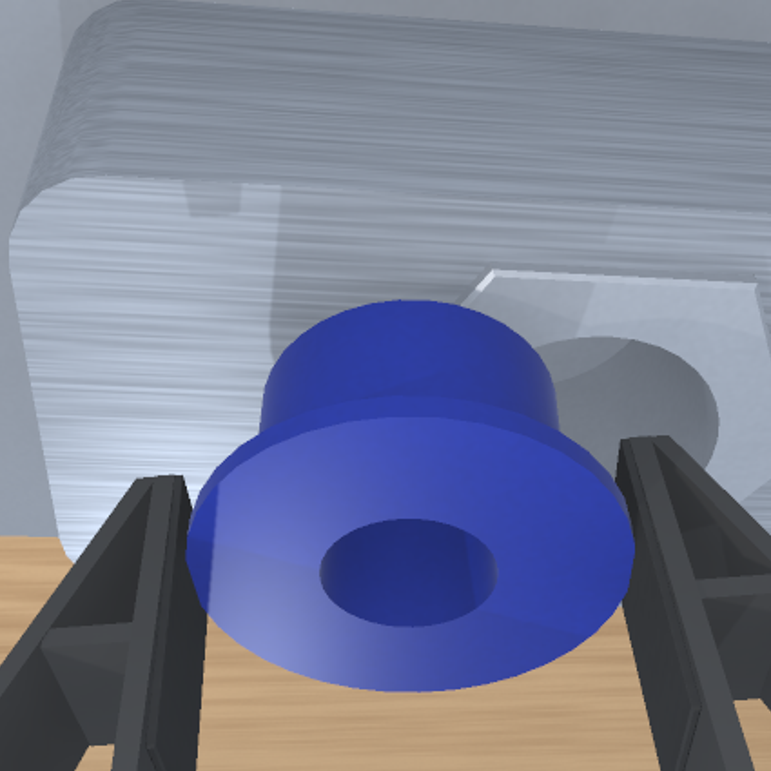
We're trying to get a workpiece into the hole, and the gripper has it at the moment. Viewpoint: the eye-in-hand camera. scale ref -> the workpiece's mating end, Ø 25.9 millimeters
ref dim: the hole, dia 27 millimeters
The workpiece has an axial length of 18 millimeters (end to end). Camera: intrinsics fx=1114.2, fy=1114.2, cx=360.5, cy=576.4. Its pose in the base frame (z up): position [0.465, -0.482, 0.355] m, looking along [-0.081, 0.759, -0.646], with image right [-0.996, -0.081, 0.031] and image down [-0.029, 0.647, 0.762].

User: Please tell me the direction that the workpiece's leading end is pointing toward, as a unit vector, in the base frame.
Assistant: [-0.05, -0.06, -1.00]
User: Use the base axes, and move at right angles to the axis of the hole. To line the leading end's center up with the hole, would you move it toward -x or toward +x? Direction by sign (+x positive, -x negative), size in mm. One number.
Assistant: -17
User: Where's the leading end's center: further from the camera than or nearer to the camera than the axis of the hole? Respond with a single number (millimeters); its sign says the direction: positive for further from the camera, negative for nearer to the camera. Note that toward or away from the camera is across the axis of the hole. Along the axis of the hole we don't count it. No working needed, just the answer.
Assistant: -10
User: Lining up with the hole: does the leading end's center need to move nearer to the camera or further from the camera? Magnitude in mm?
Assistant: 10 mm further
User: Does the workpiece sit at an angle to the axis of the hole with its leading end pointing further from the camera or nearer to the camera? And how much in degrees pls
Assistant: 2° nearer
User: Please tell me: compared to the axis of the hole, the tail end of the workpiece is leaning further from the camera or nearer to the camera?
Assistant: further
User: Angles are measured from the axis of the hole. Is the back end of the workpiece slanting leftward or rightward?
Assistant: It slants leftward.
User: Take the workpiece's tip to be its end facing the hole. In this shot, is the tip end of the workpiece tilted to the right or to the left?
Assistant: It's tilted to the right.
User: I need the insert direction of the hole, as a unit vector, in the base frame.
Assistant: [0.00, 0.00, -1.00]
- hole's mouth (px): (573, 451)
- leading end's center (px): (408, 417)
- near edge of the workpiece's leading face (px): (380, 302)
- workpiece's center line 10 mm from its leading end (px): (408, 502)
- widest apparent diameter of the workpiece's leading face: 293 px
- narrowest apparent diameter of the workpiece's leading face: 212 px
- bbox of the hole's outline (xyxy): [432, 337, 718, 546]
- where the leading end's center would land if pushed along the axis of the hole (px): (406, 398)
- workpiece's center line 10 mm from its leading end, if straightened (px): (415, 498)
